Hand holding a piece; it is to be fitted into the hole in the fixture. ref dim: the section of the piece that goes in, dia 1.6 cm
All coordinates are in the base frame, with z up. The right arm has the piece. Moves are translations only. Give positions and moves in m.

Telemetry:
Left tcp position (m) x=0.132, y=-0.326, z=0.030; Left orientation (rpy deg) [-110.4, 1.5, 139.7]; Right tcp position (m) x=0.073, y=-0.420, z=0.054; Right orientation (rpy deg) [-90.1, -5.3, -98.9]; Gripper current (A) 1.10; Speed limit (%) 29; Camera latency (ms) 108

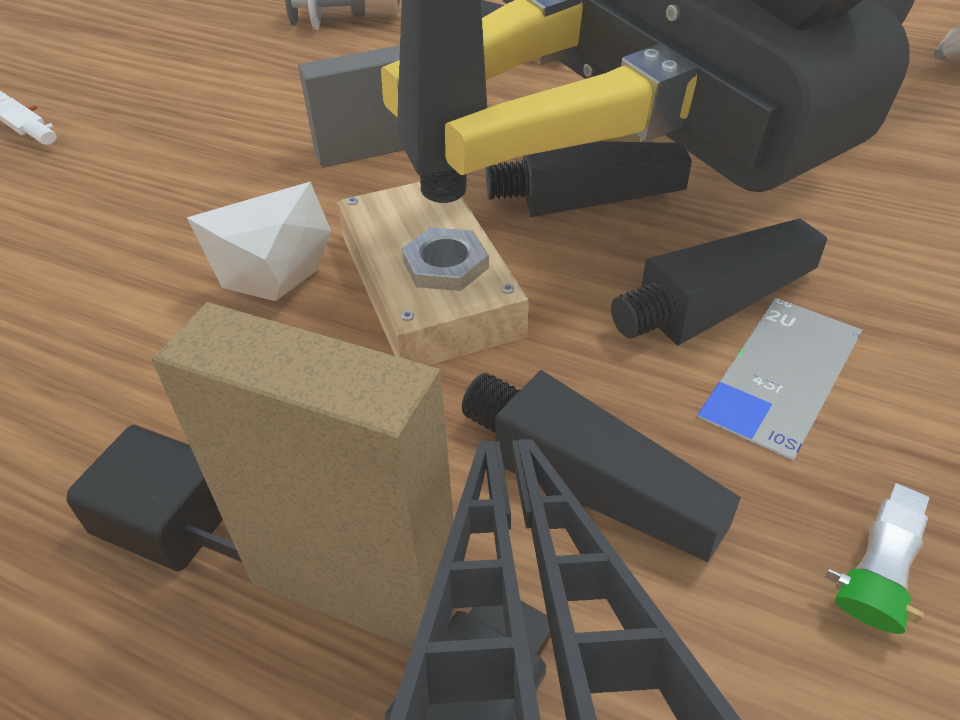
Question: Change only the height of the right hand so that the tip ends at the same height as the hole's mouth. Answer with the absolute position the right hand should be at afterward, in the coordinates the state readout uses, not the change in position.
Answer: x=0.073, y=-0.420, z=0.030
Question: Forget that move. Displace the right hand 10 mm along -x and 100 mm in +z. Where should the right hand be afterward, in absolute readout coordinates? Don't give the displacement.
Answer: x=0.063, y=-0.420, z=0.154
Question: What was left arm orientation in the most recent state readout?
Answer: [-110.4, 1.5, 139.7]
